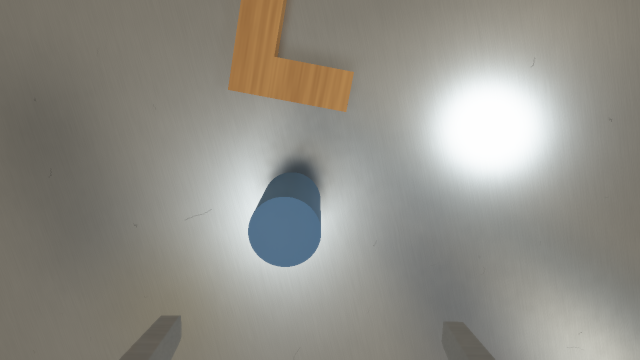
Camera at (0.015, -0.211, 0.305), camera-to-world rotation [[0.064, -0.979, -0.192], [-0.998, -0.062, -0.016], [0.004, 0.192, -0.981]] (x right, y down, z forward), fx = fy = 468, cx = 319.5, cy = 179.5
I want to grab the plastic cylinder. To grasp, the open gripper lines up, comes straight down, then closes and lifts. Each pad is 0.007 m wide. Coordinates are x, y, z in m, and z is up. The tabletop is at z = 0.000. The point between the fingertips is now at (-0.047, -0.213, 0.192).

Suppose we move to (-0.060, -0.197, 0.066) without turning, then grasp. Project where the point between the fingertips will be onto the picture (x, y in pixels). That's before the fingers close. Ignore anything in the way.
(283, 229)

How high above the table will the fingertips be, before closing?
0.066 m

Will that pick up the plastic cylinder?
Yes.
